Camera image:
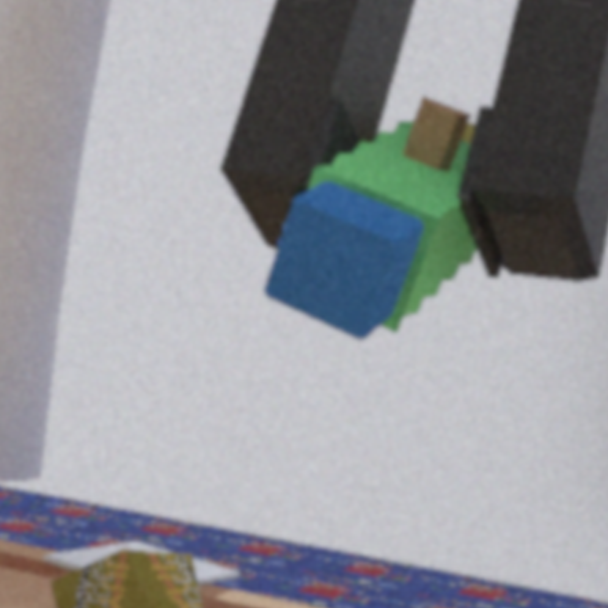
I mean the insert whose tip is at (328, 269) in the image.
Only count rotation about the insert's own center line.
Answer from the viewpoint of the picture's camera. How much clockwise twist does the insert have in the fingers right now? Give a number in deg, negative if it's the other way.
19

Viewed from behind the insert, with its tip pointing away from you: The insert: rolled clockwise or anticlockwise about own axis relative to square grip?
anticlockwise

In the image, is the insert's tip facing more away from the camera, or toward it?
toward

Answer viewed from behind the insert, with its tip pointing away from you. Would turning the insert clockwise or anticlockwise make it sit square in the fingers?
clockwise
